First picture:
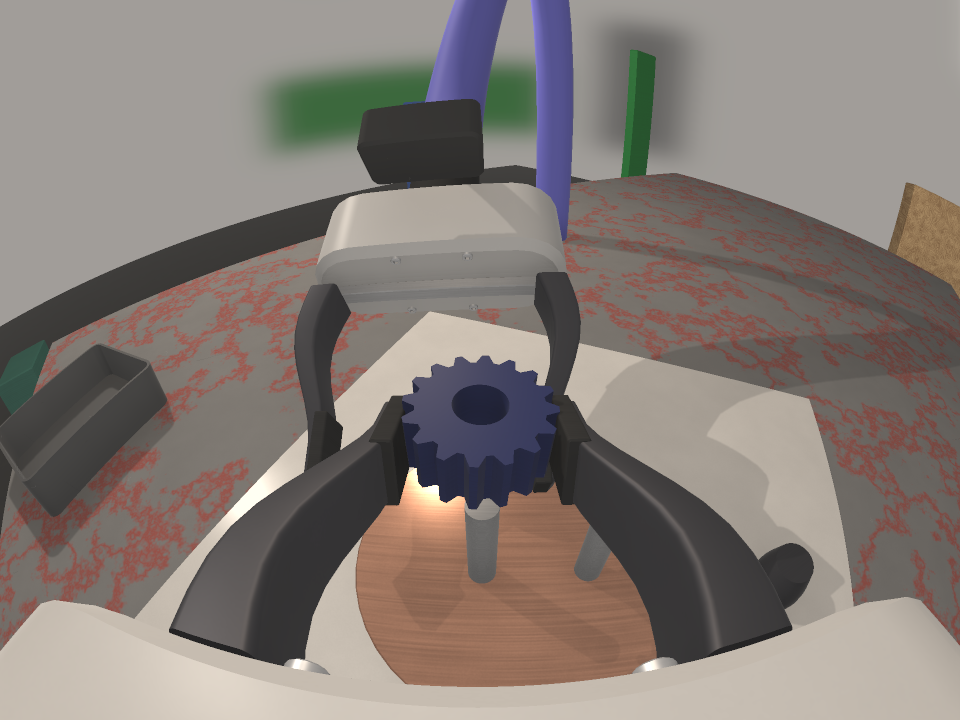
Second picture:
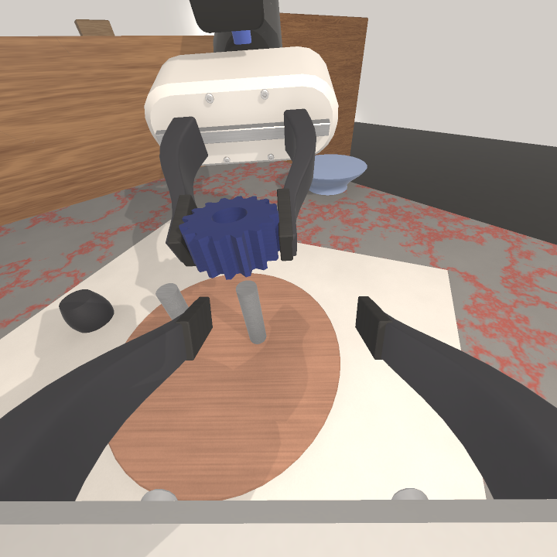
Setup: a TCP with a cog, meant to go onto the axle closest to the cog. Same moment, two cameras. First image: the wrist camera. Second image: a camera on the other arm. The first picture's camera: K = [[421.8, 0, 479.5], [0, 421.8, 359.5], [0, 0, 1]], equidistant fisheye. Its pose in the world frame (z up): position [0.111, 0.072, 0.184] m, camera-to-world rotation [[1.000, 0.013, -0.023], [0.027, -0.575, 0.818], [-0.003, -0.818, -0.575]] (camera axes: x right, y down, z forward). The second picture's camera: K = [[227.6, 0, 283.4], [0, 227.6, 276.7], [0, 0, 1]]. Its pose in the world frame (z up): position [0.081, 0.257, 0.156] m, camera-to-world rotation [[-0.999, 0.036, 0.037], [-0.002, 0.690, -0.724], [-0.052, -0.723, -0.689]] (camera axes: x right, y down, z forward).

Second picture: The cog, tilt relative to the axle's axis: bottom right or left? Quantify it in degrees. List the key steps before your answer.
Bottom at [238, 250]
10 mm back along its center line: [234, 233]
If it were straight, that would be at [234, 234]
The difference has a component of 0.3 px left
At about 2.09 px/mm, that's 0.3 / 2.09 = 0.1 mm
Its rear end leans asin(0.1 / 10) = 1° that way, so its bottom points right
Answer: 1° right

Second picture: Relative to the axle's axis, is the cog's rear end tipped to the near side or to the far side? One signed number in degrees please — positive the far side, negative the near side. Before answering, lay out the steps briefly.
If it were straight, the cog would be seen about 55° from end-on
It's seen about 58° from end-on
Its rear end leans 58 - 55 = 3° to the far side, so its bottom points to the near side
Answer: 3

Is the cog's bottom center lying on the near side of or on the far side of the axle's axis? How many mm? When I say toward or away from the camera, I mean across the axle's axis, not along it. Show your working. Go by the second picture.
The second picture: bottom at [238, 250], axle at [246, 287]
The first picture: bottom at [478, 449], axle at [482, 505]
Let g be the gap along the axis, d the offset away from the second picture's camera, and s the offset to the right in the second picture
s ≈ 0.7 mm
In the second picture it looks 19.3 mm out along the axis: 0.71 g + 0.7 d = 19.3
In the first picture it looks 17.9 mm out along the axis: 0.58 g - 0.79 d - 0.21 s = 17.9
Solving: g = 28.8 mm, d = -1.7 mm
Answer: 1.7 mm to the near side
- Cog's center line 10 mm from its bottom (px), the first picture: [479, 427]
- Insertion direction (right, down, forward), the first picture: [0.00, 0.82, 0.58]
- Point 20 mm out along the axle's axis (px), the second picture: [240, 262]
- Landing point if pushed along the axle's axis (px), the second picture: [247, 289]
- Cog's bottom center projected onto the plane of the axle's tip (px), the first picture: [479, 502]
